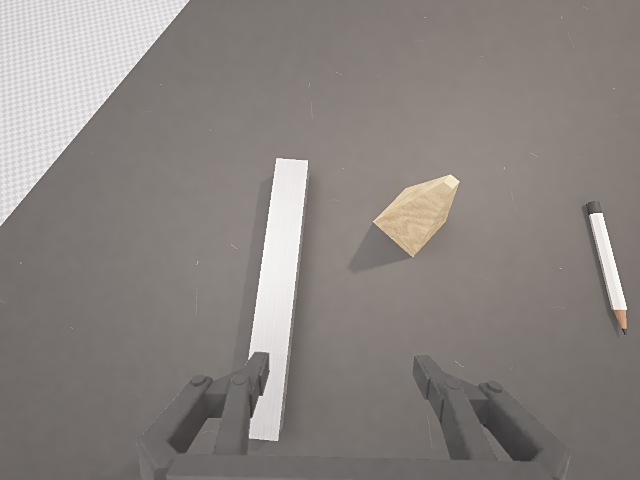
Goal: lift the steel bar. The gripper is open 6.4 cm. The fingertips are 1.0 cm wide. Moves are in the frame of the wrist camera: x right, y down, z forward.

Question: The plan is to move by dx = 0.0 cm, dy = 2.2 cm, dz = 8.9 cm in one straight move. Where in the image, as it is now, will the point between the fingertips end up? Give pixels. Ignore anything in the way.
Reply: (332, 338)

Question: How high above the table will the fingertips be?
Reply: 6.3 cm

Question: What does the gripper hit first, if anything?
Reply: Nothing
